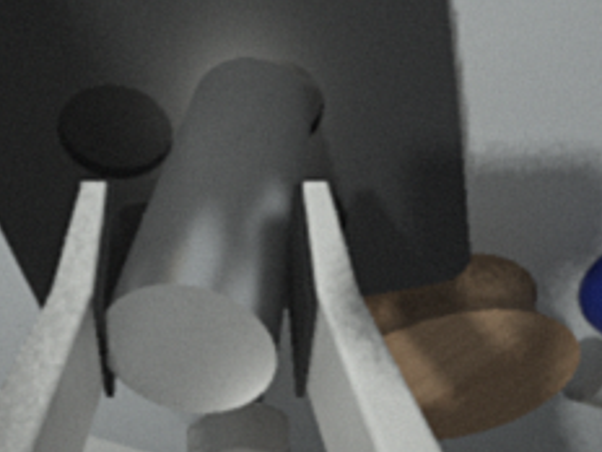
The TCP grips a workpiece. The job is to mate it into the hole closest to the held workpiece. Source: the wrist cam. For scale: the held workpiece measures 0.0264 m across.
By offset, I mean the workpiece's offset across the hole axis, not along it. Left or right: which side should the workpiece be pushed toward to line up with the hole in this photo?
right
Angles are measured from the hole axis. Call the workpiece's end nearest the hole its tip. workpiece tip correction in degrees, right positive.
-7
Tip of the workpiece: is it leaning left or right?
Right.
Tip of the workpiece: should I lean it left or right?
Left.
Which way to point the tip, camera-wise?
Toward the camera.
